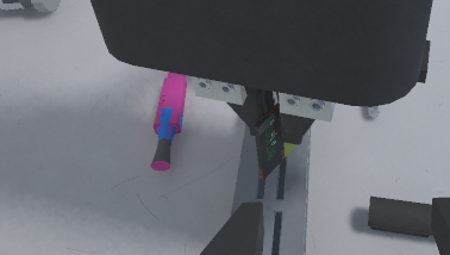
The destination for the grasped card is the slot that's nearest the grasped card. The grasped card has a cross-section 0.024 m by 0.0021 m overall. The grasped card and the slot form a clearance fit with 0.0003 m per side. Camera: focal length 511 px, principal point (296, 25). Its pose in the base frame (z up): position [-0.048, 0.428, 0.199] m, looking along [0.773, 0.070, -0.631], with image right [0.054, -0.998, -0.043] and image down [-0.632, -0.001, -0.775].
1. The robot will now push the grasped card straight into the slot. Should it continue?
No. Twist the grasped card 34 degrees counterclockwise, as seen from its back end. Then push it straight in.
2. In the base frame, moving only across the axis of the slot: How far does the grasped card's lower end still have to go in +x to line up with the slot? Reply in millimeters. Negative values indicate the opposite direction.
0.0
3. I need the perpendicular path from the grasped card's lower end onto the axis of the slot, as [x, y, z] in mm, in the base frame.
[0.0, 0.2, 0.0]
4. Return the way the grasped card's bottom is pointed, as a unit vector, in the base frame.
[0.00, 0.02, -1.00]
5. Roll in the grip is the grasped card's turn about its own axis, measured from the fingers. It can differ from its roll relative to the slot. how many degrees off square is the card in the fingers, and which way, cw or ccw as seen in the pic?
22° cw
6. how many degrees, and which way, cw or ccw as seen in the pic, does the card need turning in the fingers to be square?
22° ccw
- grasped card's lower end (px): (281, 158)
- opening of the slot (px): (282, 172)
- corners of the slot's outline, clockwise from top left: (281, 148), (287, 148), (283, 199), (276, 198)
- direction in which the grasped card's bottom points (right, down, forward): [0.03, 0.77, 0.63]
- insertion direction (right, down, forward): [0.04, 0.77, 0.63]
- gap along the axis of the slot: 9.8 mm
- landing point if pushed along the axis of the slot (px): (282, 172)
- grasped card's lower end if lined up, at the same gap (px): (280, 158)
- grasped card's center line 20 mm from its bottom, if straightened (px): (277, 127)
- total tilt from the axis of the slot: 1 degree
